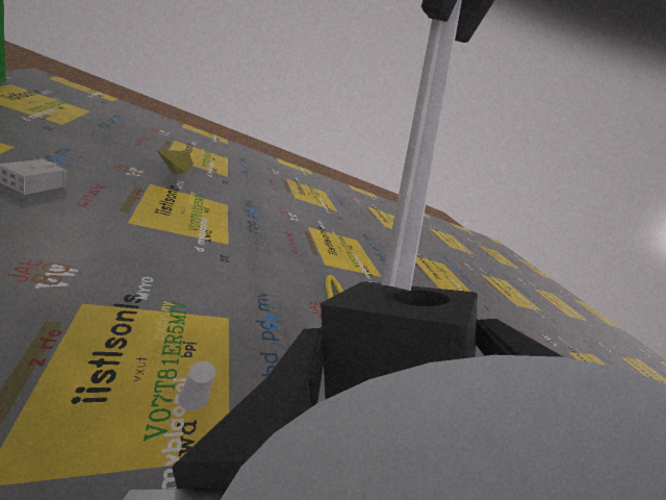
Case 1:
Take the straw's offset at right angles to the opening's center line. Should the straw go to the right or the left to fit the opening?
It should go to the right.
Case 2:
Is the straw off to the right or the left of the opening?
It's off to the left.
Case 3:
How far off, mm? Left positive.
7.9 mm
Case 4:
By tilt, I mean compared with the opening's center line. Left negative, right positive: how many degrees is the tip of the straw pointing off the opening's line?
-10°
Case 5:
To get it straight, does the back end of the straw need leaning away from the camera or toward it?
Toward the camera
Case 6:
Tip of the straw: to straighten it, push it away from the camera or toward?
Away
